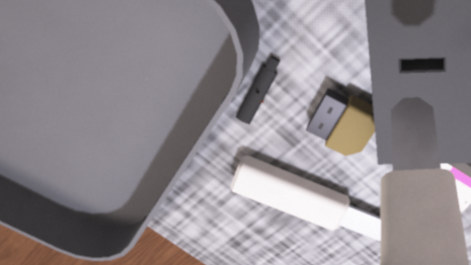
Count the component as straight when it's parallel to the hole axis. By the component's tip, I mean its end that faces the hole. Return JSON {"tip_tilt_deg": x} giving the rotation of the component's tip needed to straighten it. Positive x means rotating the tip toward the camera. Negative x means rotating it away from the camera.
{"tip_tilt_deg": -3}

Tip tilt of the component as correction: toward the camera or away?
As correction, the tip should be tilted 3° away from the camera.

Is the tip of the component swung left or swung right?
It's swung left.

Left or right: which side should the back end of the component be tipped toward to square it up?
Left

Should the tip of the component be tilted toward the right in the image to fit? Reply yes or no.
yes

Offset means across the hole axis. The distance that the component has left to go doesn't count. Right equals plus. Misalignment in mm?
-4 mm

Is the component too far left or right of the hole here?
left

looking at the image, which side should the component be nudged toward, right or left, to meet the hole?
right
